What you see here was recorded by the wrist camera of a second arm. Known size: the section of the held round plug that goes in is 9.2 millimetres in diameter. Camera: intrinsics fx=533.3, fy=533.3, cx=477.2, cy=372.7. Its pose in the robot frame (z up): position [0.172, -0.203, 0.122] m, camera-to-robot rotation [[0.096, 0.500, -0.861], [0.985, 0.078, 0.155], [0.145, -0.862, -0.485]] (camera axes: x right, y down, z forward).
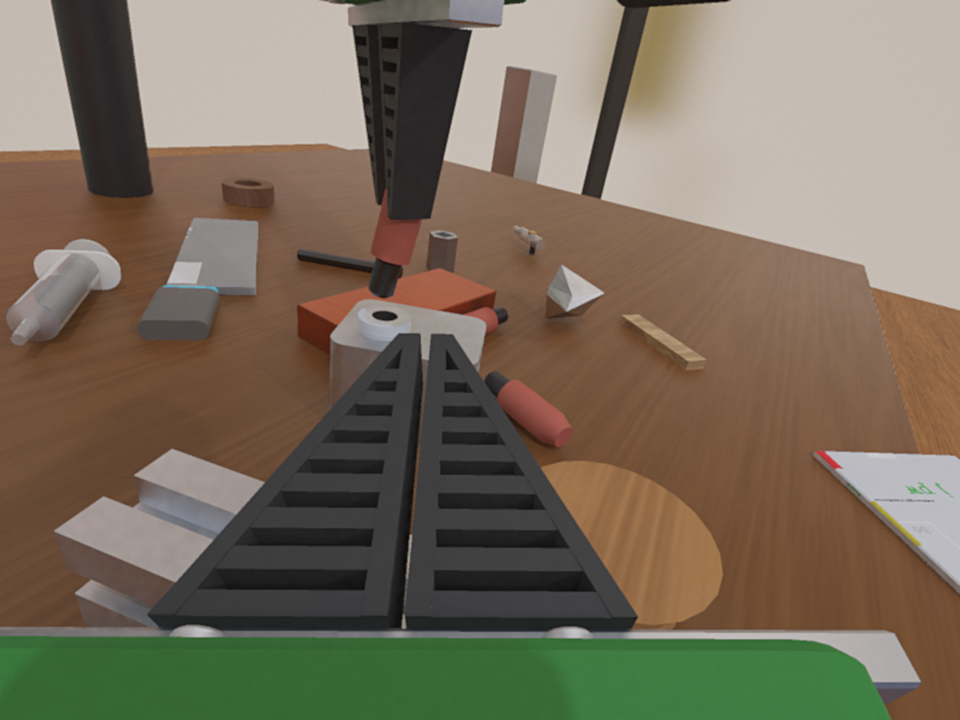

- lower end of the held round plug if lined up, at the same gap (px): (386, 294)
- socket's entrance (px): (384, 315)

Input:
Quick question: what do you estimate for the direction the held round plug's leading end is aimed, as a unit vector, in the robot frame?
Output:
[0.05, -0.19, -0.98]

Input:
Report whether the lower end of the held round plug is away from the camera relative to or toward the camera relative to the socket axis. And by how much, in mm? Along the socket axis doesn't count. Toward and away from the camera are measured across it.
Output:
toward, 1 mm
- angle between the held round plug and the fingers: 15°

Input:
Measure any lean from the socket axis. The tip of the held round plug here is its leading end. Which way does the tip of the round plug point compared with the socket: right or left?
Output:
Left
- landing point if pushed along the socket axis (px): (378, 316)

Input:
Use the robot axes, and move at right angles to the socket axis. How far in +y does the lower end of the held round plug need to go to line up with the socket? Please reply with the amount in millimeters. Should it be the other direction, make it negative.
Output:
2

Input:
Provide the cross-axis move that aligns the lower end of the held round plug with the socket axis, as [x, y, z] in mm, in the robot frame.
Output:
[-0.9, 2.1, 0.0]
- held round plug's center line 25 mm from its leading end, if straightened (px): (384, 223)
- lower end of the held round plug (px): (380, 294)
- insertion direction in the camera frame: [-0.14, 0.86, 0.49]
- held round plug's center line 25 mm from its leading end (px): (398, 225)

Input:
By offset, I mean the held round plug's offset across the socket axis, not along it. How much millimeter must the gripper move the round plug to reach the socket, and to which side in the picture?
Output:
2 mm to the right

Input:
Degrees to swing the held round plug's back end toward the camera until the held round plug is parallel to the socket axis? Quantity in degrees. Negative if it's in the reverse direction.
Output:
3
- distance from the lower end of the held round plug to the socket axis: 2 mm
